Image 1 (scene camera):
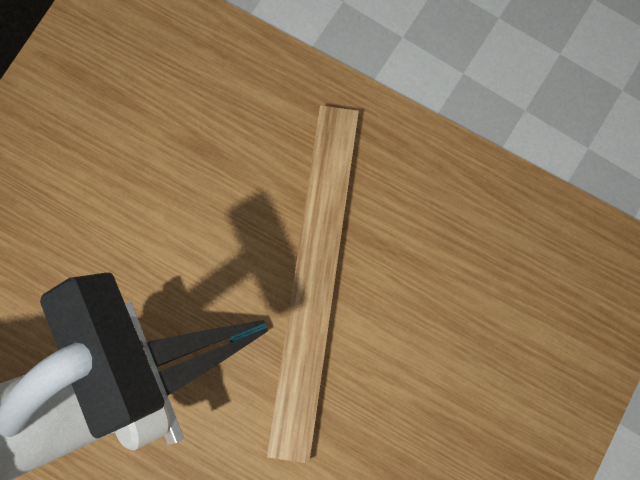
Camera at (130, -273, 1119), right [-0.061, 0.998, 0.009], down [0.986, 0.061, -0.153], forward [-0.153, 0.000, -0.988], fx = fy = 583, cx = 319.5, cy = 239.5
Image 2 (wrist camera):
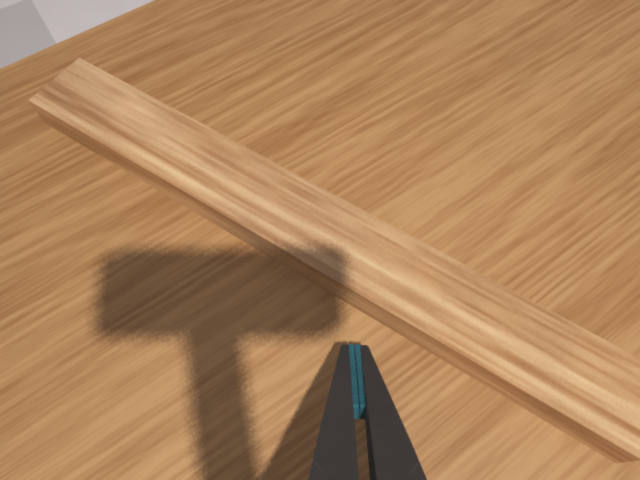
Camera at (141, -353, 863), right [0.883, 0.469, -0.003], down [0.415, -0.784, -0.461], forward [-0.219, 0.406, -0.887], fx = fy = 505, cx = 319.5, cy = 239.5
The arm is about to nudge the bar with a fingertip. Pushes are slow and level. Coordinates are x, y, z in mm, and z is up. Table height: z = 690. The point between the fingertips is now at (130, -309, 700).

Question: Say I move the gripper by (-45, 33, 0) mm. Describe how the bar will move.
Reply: It slides along with almost no turn.
